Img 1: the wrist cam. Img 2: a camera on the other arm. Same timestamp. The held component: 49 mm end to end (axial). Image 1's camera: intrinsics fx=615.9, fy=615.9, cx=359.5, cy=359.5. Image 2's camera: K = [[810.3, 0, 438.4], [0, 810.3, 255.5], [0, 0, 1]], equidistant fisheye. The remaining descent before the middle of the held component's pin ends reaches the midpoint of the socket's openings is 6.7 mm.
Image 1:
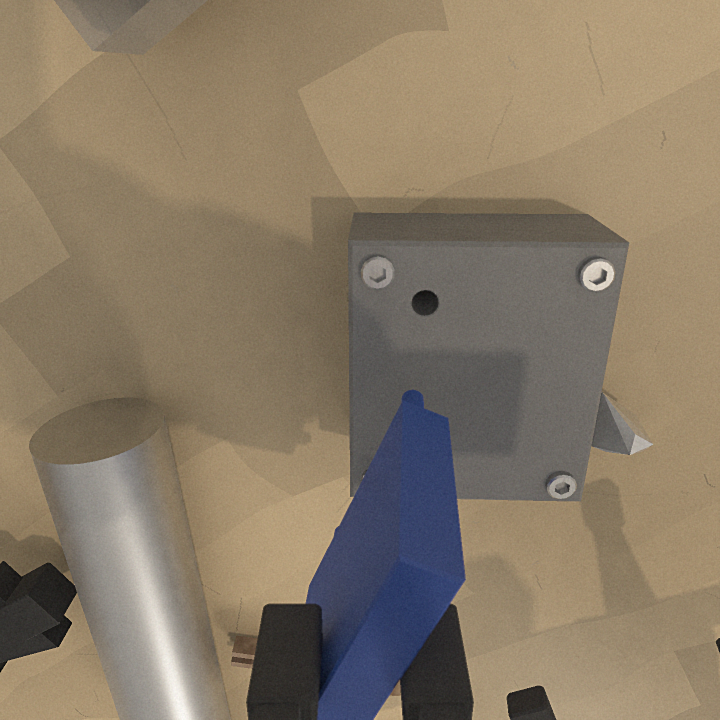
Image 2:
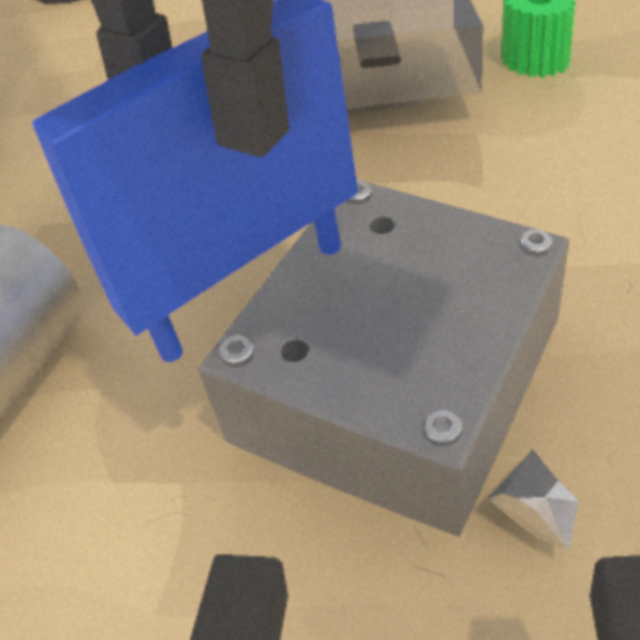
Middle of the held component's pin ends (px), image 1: [376, 468]
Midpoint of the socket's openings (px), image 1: [421, 386]
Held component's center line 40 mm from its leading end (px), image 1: [362, 631]
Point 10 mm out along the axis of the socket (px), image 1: [424, 411]
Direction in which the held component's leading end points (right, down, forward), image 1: [0.07, -0.42, 0.90]
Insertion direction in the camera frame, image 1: [0.03, -0.42, 0.91]
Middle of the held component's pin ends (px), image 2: [254, 300]
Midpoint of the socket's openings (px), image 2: [341, 283]
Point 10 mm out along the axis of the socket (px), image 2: [335, 245]
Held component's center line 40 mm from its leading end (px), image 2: [200, 111]
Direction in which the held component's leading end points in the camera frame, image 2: [0.05, 0.72, 0.69]
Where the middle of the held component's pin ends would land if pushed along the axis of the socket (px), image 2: [260, 324]
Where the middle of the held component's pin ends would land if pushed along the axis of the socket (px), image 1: [376, 449]
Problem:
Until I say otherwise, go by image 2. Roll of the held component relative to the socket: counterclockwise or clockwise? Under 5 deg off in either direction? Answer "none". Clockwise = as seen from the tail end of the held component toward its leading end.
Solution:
Clockwise
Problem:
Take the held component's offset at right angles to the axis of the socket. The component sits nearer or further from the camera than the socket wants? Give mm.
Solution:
Nearer, 6 mm.
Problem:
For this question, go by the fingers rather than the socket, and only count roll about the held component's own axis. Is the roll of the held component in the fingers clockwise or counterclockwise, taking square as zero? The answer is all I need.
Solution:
Clockwise
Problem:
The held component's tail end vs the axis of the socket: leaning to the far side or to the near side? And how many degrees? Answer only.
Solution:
Far side, 1 deg
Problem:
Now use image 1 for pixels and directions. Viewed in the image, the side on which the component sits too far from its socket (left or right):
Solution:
Left
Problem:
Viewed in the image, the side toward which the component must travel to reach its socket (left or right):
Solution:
Right
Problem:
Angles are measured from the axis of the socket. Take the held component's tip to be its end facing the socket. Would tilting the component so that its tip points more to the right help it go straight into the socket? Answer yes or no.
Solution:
no
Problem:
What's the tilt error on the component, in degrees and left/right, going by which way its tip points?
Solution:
2° right
